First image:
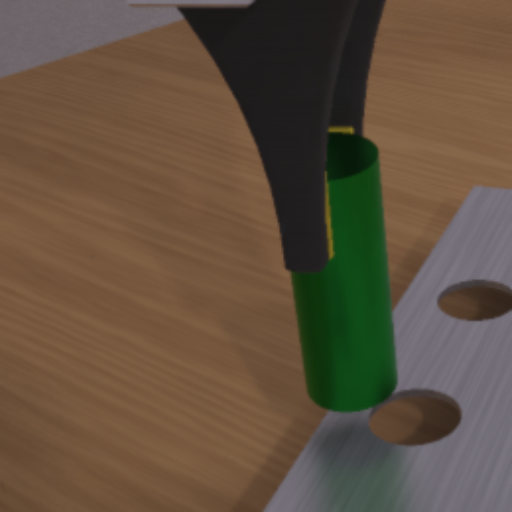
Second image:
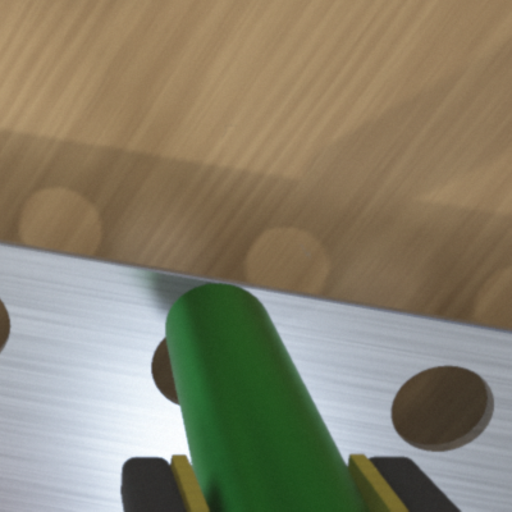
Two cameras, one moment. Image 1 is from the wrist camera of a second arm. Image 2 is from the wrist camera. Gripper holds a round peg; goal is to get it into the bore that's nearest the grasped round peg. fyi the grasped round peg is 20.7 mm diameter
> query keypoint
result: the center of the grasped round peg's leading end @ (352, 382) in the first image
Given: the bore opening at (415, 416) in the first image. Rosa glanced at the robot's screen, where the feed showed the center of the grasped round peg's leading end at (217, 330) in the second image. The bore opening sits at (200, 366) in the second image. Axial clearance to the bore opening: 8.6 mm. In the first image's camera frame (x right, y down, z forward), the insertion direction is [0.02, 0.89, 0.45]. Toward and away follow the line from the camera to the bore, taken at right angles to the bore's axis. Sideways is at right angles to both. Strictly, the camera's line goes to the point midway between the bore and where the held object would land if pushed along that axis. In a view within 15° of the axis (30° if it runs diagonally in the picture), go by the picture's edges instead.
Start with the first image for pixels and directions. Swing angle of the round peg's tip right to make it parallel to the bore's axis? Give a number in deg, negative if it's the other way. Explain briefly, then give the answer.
Tip at (352, 382)
50 mm back along its center line: (331, 191)
If it were straight, that would be at (333, 181)
The difference has a component of 2.7 px left
At about 4.92 px/mm, that's 2.7 / 4.92 = 0.5 mm
Its rear end leans asin(0.5 / 50) = 1° that way, so its tip points right
Answer: -1
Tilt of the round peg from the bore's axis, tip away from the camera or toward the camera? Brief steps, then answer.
Tip at (352, 382)
50 mm back along its center line: (331, 191)
If it were straight, that would be at (333, 181)
The difference has a component of 8.2 px toward the camera
At about 2.04 px/mm, that's 8.2 / 2.04 = 4.0 mm
Its rear end leans asin(4.0 / 50) = 5° that way, so its tip points away from the camera
Answer: Away
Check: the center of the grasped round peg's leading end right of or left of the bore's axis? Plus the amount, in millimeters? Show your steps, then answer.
Tip at (352, 382), bore at (415, 416)
Gap along the axis ≈ 8.6 mm
Pushed straight in, it lands at (355, 412)
Its miss has a component of 59.4 px left
Scale that way ≈ 4.39 px/mm
Offset = 59.4 / 4.39 = 13.5 mm
Answer: 13.5 mm left
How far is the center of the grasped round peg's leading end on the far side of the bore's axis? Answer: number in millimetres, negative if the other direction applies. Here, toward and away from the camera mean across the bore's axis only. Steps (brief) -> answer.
The first image: tip at (352, 382), bore at (415, 416)
The second image: tip at (217, 330), bore at (200, 366)
Let g be the gap along the axis, d the offset away from the first image's camera, and s the offset to the right in the first image
s ≈ -13.5 mm
In the first image it looks 8.7 mm out along the axis: 0.81 g + 0.59 d + 0.02 s = 8.7
In the second image it looks 6.0 mm across the axis (right is positive): 0.98 d - 0.18 s = 6.0
Solving: g = 8.4 mm, d = 3.6 mm
Answer: 3.6
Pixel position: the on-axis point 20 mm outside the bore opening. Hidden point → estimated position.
(410, 342)
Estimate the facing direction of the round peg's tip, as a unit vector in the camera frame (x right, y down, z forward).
[0.02, 0.86, 0.52]
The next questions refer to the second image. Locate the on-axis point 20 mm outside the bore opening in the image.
(226, 428)
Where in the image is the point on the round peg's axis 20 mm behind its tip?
(239, 392)
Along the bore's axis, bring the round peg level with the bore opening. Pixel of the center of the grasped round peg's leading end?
(206, 308)
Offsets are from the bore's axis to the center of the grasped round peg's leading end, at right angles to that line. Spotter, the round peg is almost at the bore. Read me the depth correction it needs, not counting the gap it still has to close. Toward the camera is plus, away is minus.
-12.4 mm
